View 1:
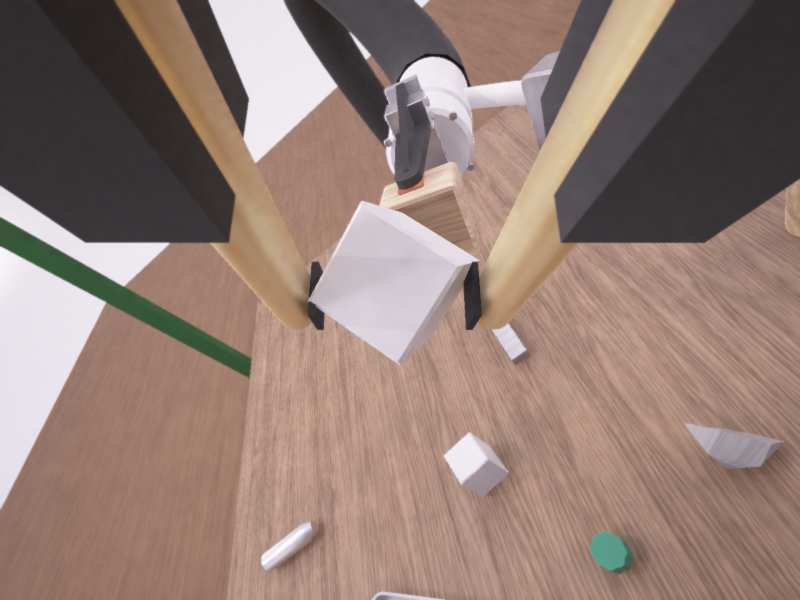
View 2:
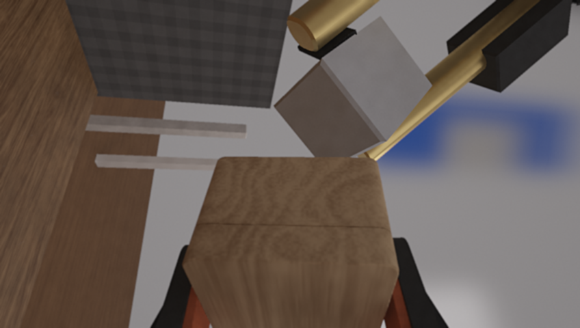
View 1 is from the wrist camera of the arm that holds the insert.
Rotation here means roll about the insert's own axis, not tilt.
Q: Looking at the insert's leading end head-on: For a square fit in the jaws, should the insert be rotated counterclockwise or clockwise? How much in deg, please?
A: Clockwise, 31°

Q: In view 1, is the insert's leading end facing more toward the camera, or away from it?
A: Away

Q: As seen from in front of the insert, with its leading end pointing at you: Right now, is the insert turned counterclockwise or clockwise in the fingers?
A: Counterclockwise
